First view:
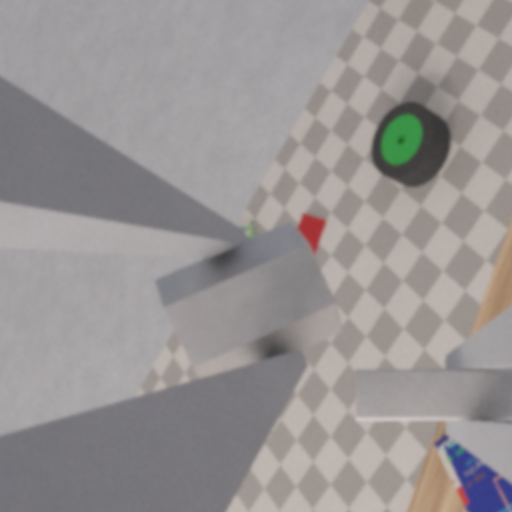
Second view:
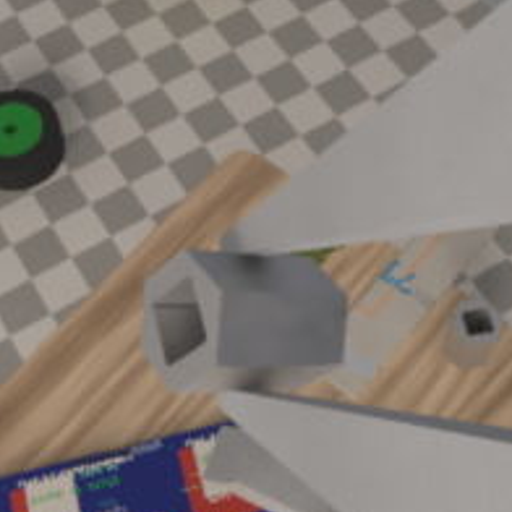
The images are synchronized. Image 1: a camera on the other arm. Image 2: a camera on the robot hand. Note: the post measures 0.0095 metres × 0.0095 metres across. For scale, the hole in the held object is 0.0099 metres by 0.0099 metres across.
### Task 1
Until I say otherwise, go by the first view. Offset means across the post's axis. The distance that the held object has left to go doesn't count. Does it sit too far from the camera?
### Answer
No.
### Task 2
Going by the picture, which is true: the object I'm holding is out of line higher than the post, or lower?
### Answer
higher
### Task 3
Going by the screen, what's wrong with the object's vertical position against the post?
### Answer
It's high
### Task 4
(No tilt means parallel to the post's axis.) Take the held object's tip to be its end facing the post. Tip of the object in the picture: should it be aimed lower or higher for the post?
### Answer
lower
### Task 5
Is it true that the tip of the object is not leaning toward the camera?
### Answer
Yes
